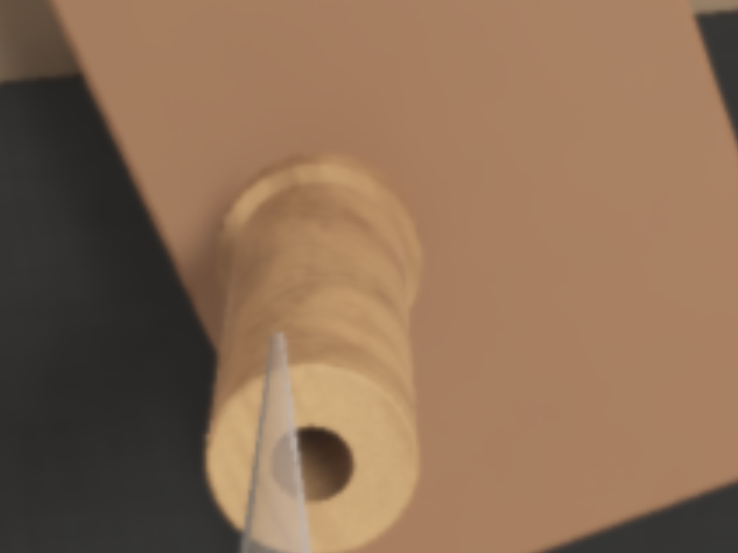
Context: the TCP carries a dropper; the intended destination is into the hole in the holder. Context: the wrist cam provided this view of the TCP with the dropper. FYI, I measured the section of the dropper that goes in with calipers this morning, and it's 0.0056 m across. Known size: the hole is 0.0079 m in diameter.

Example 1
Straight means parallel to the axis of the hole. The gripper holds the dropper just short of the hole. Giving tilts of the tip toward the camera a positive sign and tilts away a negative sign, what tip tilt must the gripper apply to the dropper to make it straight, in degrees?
+2°
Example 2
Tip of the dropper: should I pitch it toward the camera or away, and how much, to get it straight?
Toward, 2°
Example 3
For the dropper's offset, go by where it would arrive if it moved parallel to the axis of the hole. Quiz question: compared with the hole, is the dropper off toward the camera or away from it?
Toward it
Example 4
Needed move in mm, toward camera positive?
-17.0 mm
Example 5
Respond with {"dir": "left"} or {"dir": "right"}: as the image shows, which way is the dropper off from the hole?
{"dir": "left"}
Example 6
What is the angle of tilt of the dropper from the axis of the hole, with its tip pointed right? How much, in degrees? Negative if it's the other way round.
-1
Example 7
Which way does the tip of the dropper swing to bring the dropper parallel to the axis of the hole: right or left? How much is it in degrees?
Right, 1 degree
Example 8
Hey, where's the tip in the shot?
(277, 337)
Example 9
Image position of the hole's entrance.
(312, 464)
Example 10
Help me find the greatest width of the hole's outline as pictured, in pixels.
84 px
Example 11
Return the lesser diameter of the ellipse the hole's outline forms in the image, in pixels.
76 px
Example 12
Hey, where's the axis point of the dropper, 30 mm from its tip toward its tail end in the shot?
(276, 481)
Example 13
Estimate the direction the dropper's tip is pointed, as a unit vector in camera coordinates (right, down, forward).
[-0.03, -0.44, 0.90]
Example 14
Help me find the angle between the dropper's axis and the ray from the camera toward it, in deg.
20 degrees
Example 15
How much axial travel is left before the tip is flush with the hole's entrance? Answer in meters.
0.0114 m
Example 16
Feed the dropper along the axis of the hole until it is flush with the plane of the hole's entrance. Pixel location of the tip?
(280, 290)
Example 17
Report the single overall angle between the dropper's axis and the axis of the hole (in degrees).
2 degrees
